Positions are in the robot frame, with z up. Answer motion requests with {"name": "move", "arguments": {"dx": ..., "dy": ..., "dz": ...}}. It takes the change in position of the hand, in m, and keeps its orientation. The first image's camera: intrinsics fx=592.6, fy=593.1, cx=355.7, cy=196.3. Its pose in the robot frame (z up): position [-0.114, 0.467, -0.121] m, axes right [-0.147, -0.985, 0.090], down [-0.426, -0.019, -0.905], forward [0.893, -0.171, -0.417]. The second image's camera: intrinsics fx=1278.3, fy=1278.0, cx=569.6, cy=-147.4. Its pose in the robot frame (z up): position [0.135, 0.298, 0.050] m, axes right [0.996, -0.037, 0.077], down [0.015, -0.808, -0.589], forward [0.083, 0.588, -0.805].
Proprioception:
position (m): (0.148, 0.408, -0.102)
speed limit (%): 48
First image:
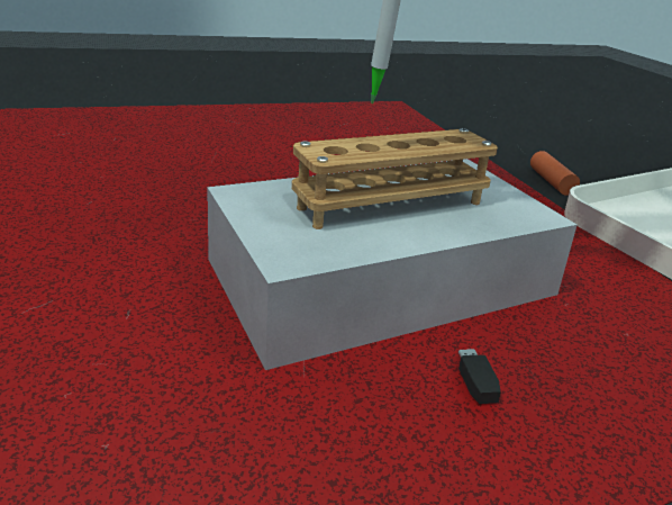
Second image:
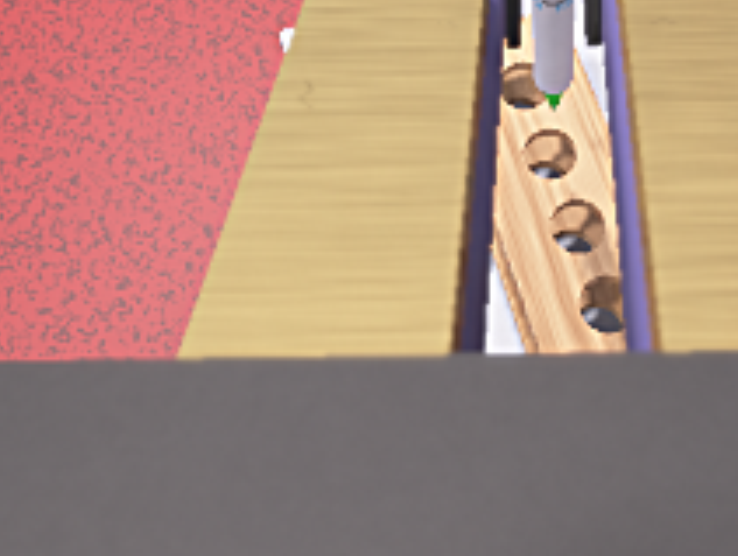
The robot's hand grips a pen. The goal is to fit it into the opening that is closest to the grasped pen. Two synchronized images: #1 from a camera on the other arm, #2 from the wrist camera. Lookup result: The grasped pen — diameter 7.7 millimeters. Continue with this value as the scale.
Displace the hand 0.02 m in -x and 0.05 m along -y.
{"name": "move", "arguments": {"dx": -0.020, "dy": -0.050, "dz": 0.000}}
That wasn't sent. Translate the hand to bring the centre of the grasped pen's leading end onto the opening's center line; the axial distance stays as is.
{"name": "move", "arguments": {"dx": 0.001, "dy": 0.000, "dz": 0.000}}
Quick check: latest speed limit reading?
48%
